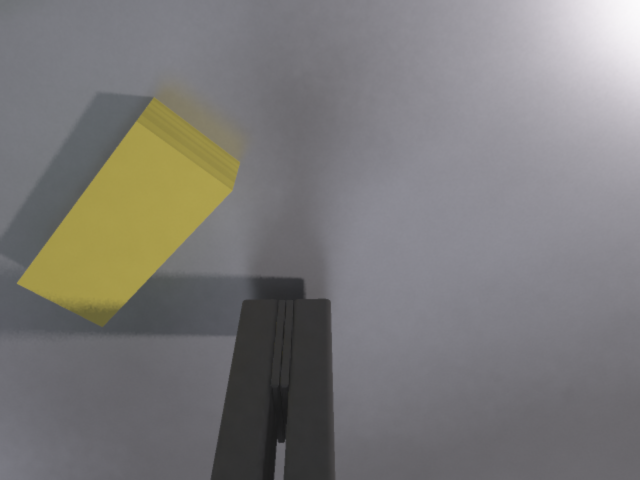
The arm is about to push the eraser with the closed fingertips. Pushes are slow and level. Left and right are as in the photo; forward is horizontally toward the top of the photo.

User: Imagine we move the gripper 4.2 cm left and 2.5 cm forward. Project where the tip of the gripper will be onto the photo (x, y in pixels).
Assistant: (112, 259)

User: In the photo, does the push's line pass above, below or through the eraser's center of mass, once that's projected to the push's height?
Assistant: Below it

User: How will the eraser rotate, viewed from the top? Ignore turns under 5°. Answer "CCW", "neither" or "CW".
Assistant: CW

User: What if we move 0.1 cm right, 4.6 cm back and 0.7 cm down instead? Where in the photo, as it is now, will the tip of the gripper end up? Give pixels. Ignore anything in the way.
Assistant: (296, 405)

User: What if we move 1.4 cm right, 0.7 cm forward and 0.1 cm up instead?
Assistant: (342, 313)
